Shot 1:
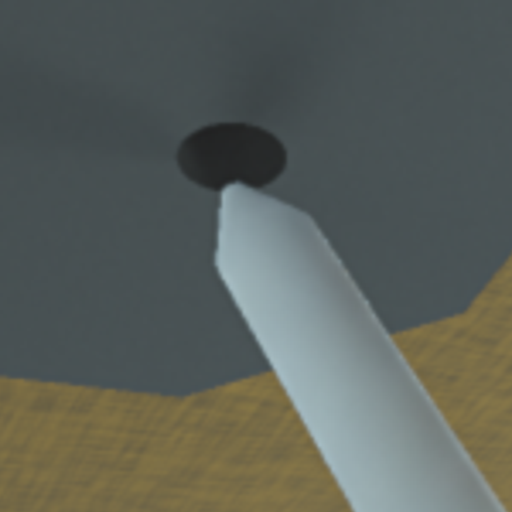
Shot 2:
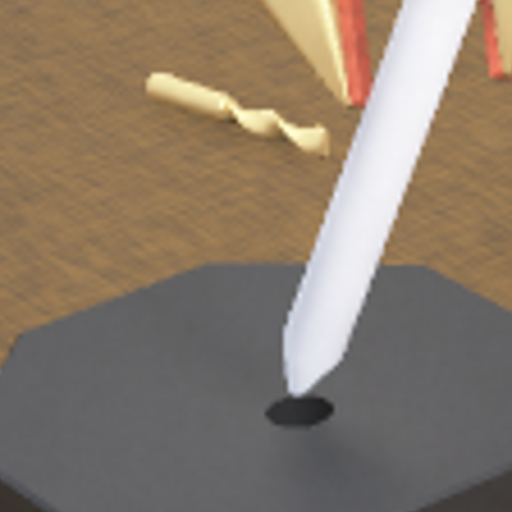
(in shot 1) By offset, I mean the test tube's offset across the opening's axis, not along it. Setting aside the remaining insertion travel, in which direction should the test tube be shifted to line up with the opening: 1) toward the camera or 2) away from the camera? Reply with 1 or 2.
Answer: 1

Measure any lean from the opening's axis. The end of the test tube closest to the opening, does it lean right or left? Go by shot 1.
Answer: It leans left.

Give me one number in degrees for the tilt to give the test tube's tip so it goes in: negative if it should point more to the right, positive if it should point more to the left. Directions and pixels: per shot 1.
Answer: -21°

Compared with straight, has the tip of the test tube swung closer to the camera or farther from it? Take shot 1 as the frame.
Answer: farther

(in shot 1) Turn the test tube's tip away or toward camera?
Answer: toward
